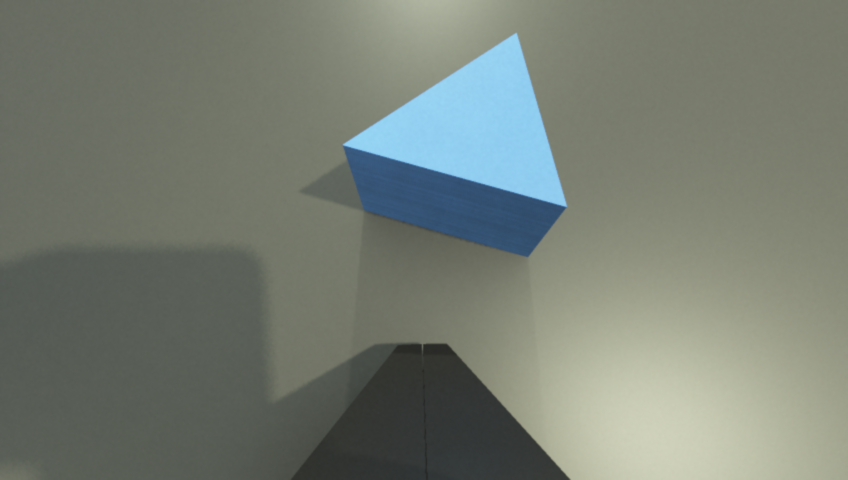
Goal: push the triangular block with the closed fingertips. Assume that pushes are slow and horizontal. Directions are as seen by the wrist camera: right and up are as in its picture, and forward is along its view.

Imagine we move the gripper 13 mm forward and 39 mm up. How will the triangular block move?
It slides, and turns clockwise by about 20° (seen from above).

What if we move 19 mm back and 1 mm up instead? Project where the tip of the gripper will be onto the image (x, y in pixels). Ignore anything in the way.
(422, 367)

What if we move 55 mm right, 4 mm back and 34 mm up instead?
(692, 190)
